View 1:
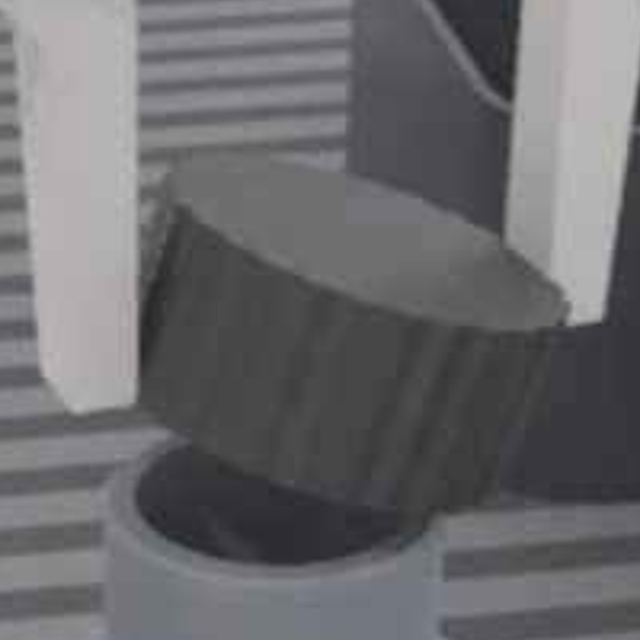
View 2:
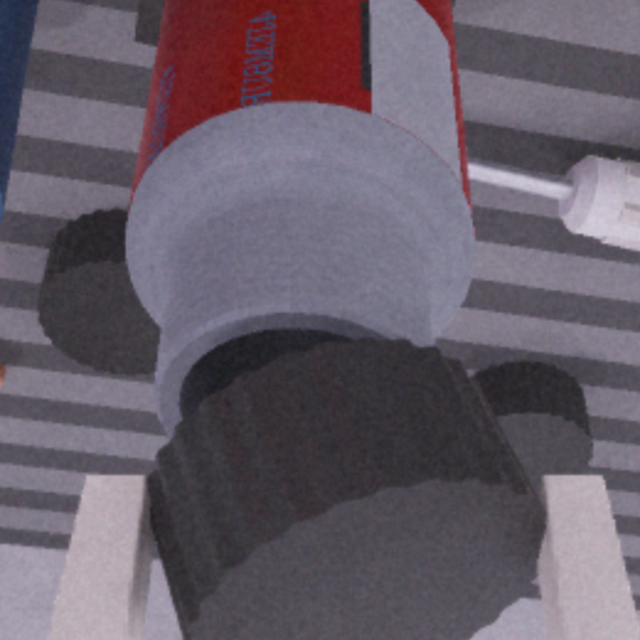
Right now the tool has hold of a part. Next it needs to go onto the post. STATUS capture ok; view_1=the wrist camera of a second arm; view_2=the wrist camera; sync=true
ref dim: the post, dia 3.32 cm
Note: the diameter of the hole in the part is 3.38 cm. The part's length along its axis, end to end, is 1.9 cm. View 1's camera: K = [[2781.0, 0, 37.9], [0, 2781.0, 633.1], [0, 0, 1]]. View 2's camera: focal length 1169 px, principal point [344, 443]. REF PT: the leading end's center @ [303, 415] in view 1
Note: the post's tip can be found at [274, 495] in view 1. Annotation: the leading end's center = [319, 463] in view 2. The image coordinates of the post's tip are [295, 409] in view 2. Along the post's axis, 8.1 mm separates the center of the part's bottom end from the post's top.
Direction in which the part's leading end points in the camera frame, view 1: [-0.29, 0.86, 0.43]
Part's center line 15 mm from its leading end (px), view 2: [363, 572]
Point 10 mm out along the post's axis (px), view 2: [293, 477]
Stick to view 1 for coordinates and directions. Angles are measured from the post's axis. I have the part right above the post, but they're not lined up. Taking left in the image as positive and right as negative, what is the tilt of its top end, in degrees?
-17.3°
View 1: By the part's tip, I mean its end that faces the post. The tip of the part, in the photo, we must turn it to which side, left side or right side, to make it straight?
right
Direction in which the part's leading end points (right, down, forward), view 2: [-0.32, -0.75, 0.58]
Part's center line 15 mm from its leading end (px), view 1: [356, 272]
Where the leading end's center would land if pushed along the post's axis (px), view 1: [300, 489]
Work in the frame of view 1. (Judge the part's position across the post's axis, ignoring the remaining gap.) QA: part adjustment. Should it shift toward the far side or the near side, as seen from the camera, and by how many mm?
Near side, 1.3 mm
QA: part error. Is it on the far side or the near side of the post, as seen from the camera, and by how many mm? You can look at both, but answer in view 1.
Far side, 1.3 mm
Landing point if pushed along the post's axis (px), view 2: [320, 408]
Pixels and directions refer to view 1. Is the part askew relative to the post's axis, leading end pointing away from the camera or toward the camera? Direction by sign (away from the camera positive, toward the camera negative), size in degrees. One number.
-6.9
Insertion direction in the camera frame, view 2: [0.00, -0.78, 0.62]
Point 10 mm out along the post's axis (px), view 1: [276, 403]
